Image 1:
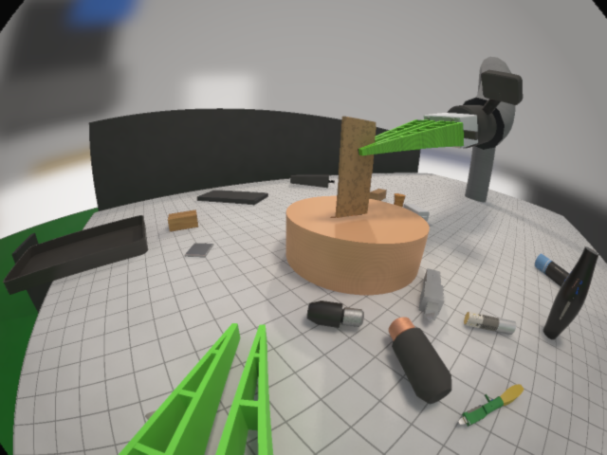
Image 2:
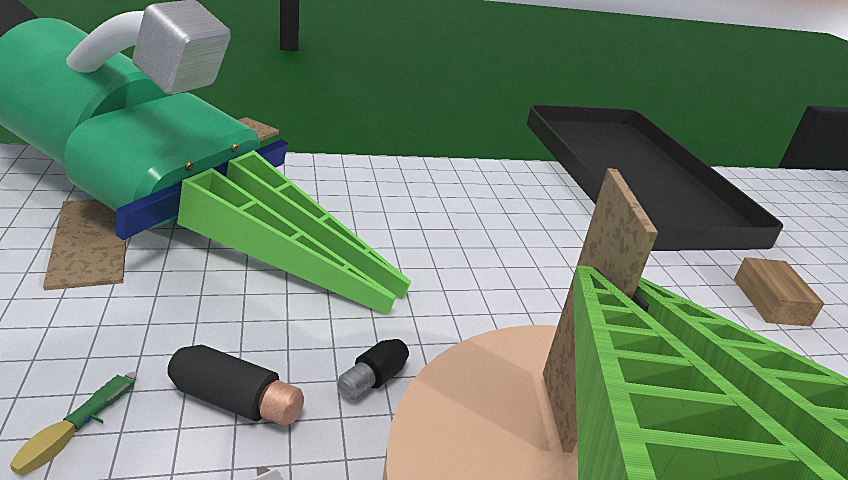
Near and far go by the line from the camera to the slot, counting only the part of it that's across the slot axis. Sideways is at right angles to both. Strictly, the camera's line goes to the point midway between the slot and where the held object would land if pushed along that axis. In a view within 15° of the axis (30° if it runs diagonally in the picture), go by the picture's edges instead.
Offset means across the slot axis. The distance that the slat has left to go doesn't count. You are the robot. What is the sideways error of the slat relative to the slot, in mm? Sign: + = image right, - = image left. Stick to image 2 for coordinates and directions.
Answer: -10 mm
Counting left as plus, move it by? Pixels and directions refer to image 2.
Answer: -10 mm
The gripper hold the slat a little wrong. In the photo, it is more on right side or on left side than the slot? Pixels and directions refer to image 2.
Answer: Left side
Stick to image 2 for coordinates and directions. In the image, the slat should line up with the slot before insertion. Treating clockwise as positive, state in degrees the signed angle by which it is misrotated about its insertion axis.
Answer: -4.1°
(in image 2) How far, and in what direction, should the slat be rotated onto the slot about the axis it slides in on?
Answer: 4.1 degrees clockwise
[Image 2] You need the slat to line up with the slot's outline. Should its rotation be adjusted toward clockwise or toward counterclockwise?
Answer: It should be adjusted toward clockwise.
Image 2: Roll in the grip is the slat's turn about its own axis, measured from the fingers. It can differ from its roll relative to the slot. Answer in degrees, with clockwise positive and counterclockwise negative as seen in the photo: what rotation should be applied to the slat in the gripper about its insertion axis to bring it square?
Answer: +4.1°
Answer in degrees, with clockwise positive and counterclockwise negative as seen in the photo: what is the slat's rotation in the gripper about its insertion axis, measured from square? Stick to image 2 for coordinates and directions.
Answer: -4.1°
